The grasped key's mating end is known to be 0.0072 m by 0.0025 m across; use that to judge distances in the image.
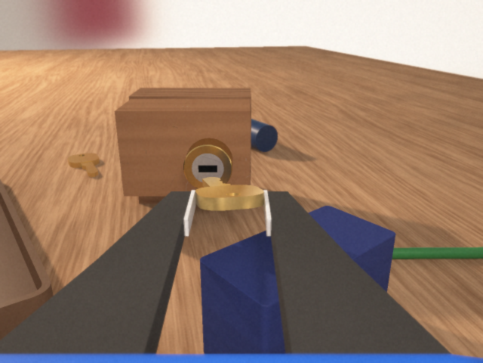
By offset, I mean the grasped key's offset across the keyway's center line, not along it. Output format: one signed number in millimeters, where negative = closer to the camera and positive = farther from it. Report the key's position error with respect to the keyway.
-3.1
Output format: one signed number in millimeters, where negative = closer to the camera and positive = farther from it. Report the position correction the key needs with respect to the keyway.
3.1
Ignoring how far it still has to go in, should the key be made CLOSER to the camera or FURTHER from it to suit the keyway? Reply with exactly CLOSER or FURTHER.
FURTHER
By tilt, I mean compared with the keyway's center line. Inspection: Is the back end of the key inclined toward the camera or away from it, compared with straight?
The back end is inclined 15° toward the camera.
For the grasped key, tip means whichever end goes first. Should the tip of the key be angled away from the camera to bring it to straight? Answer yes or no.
no
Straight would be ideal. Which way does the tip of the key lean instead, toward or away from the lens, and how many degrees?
Away from the lens, 15°
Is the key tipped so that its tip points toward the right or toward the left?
Its tip points toward the left.
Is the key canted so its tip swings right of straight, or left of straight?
Left
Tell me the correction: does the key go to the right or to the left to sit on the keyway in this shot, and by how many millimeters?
To the left, 2.1 millimeters
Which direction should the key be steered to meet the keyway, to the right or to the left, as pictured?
It should be steered to the left.
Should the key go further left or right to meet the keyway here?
left
